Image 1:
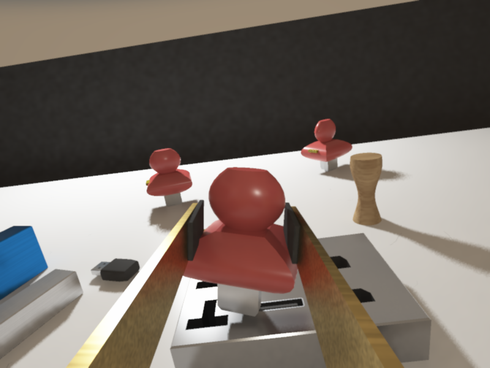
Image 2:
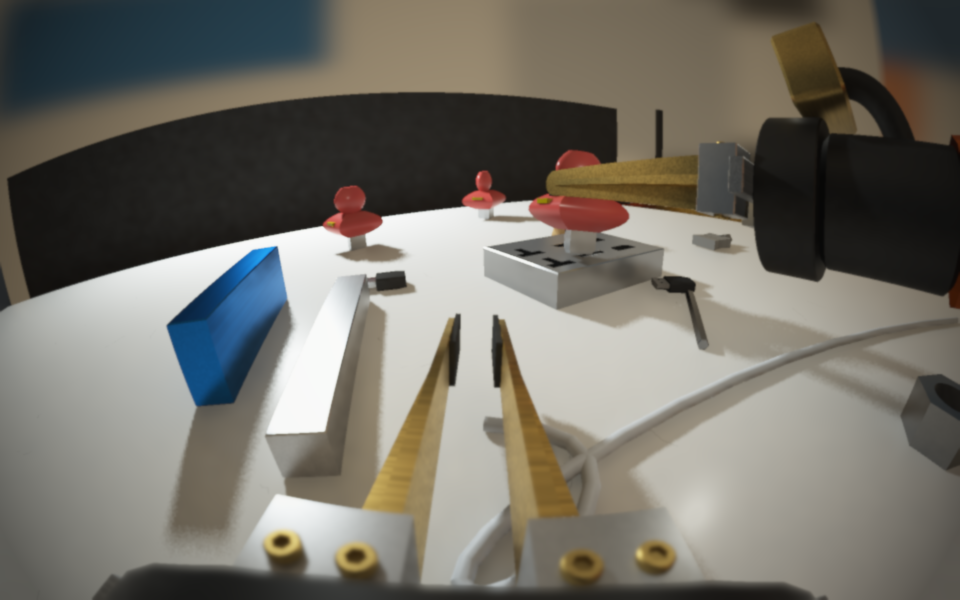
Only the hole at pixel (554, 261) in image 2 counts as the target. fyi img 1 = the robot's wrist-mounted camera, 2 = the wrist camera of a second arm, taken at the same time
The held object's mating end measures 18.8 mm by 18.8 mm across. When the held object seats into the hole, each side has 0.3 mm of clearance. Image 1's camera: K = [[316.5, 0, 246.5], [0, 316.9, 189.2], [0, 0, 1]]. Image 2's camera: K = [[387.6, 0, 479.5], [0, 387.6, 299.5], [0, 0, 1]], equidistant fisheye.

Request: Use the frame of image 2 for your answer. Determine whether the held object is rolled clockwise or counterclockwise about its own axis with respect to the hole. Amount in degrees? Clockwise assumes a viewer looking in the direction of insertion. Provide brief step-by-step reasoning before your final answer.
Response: Across its tip, its midline runs from (563, 251) to (584, 253)
Matched to the hole, that would run from (565, 252) to (582, 252)
So it's rolled about 15° clockwise
Final answer: Clockwise, 15°
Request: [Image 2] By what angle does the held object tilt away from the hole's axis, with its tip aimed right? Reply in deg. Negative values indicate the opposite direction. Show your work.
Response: Tip at (574, 252)
50 mm back along its center line: (580, 174)
If it were straight, that would be at (576, 173)
The difference has a component of 4.6 px right
At about 1.6 px/mm, that's 4.6 / 1.6 = 2.9 mm
Its top leans asin(2.9 / 50) = 3° that way, so its tip points left
Final answer: -3
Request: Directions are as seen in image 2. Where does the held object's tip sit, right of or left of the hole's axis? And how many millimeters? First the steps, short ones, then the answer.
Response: Tip at (574, 252), hole at (554, 261)
Gap along the axis ≈ 3.2 mm
Pushed straight in, it lands at (574, 257)
Its miss has a component of 19.3 px right
Scale that way ≈ 1.59 px/mm
Offset = 19.3 / 1.59 = 12.1 mm
Final answer: Right, 12.1 mm
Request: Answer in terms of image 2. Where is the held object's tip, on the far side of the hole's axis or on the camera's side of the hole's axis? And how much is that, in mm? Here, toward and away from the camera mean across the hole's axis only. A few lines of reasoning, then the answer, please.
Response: Image 2: tip at (574, 252), hole at (554, 261)
Image 1: tip at (242, 303), hole at (208, 312)
Let g be the gap along the axis, d the offset away from image 2's camera, and s the offset to the right in image 2
s ≈ 12.2 mm
In image 2 it looks 6.1 mm out along the axis: 0.96 g + 0.27 d - 0.01 s = 6.1
In image 1 it looks 16.3 mm across the axis (right is positive): 0.85 d + 0.53 s = 16.3
Solving: g = 3.2 mm, d = 11.6 mm
Final answer: Far side, 11.6 mm
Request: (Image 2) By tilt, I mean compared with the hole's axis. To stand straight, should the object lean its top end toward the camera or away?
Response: toward
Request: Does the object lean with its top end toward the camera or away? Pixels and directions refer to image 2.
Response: away
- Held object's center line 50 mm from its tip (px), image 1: (245, 201)
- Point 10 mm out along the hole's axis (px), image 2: (555, 245)
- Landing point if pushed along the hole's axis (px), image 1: (243, 308)
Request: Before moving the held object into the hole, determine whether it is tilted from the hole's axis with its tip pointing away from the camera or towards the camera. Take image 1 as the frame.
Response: Towards
